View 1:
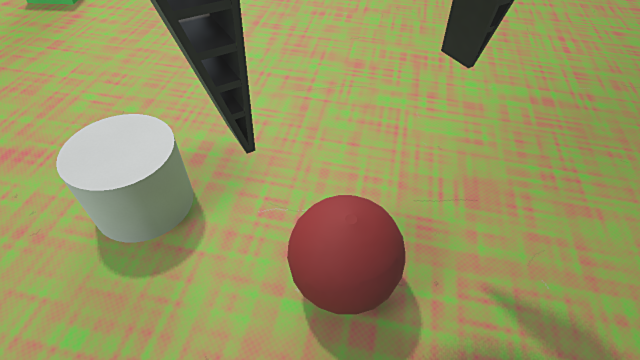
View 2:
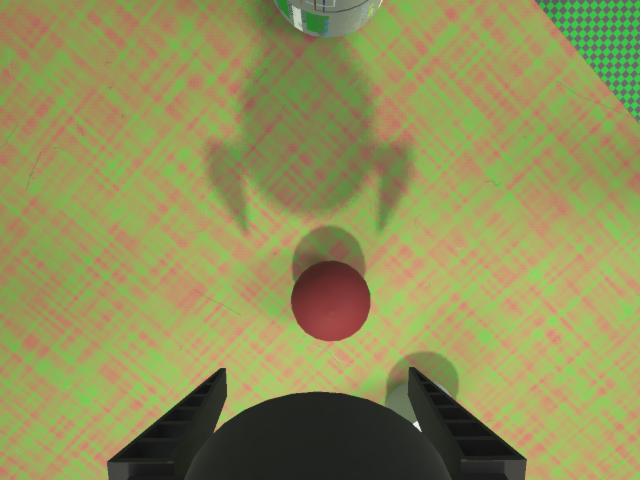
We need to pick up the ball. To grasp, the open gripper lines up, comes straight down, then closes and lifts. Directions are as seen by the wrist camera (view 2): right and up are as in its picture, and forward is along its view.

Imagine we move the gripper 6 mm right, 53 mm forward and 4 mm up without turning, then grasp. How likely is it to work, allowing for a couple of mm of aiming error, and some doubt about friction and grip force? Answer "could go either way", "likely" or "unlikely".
unlikely

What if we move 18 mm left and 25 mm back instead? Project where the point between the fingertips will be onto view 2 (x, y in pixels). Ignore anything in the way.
(270, 407)

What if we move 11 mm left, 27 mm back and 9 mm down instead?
(287, 432)
